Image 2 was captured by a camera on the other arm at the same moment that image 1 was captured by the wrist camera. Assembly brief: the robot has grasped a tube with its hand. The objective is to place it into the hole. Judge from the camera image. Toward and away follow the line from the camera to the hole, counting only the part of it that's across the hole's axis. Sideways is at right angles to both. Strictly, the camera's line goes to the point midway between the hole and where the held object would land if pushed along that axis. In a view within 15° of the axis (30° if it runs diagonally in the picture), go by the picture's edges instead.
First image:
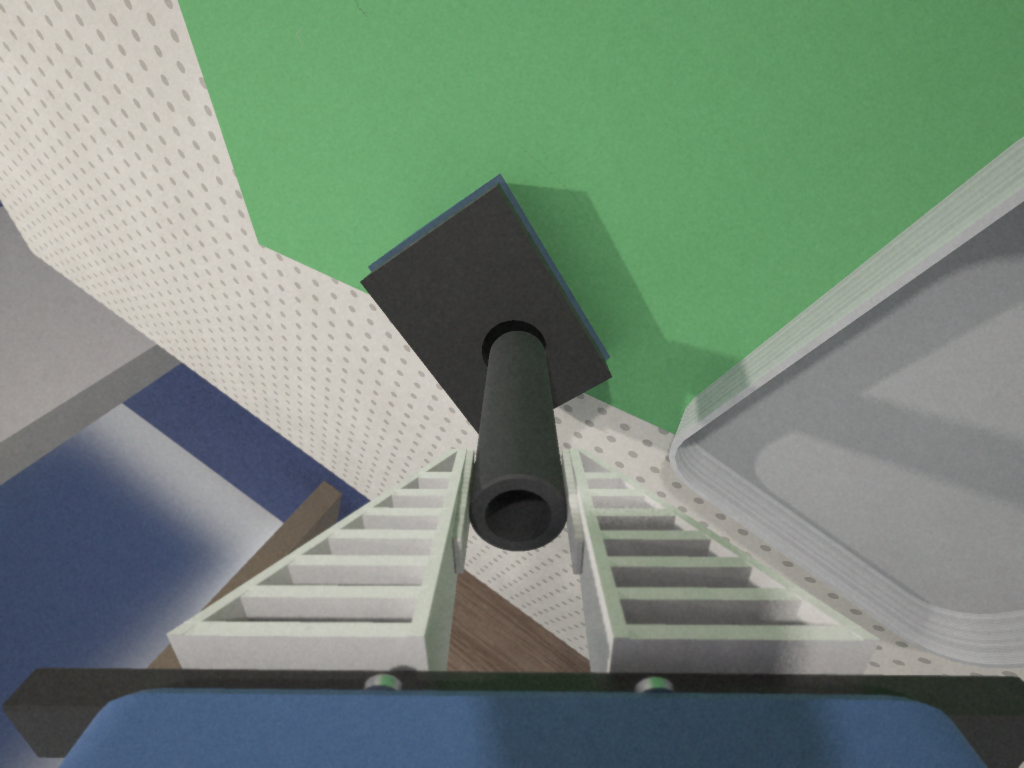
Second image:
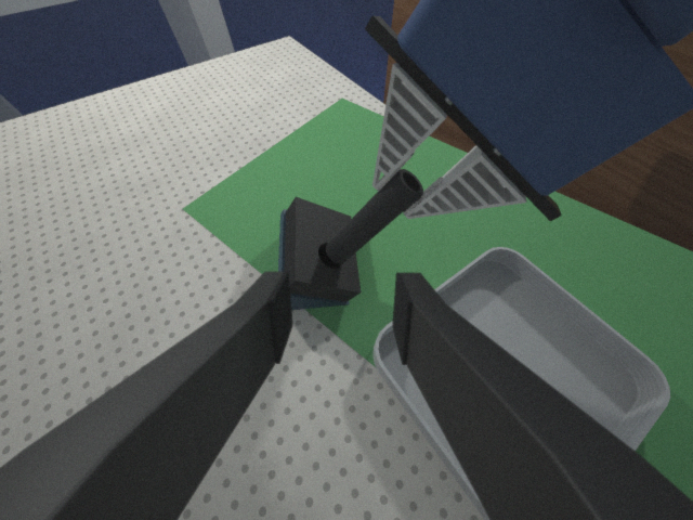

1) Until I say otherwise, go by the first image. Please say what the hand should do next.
It's lined up and straight, so slide it straight in.
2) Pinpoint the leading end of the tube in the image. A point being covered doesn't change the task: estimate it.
(517,357)
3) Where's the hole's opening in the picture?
(514,351)
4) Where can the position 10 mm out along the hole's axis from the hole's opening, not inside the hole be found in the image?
(514,361)
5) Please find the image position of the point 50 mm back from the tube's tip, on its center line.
(517,424)
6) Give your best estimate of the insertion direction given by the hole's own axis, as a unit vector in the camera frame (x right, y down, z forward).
[0.02, -0.43, 0.90]
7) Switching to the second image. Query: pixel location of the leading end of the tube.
(336,252)
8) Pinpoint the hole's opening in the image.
(331,255)
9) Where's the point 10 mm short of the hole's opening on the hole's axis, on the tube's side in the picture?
(337,249)
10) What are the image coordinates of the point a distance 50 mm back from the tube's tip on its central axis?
(372,218)
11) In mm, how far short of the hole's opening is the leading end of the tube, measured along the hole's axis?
7 mm
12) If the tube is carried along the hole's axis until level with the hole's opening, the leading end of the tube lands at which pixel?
(332,256)
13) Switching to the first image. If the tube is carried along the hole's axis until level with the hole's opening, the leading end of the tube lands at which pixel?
(517,350)
